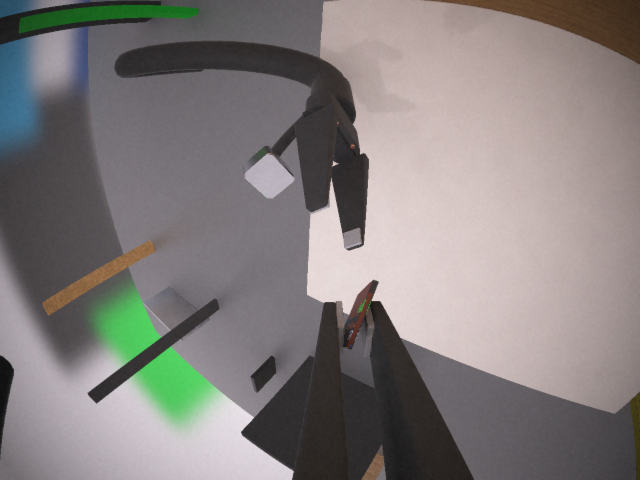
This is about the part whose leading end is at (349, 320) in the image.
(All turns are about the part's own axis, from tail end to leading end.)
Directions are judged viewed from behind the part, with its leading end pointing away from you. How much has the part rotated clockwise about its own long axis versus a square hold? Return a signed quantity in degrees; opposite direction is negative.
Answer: 24
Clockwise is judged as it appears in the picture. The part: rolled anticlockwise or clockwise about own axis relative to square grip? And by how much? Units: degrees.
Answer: 24° clockwise
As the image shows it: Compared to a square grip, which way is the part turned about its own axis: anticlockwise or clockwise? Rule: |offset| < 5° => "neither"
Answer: Clockwise
